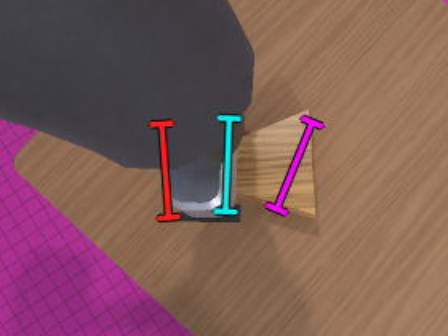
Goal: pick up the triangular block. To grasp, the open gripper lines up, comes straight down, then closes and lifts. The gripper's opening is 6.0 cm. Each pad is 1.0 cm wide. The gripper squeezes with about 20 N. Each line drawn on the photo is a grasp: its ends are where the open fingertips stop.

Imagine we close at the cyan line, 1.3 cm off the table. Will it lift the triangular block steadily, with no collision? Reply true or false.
true
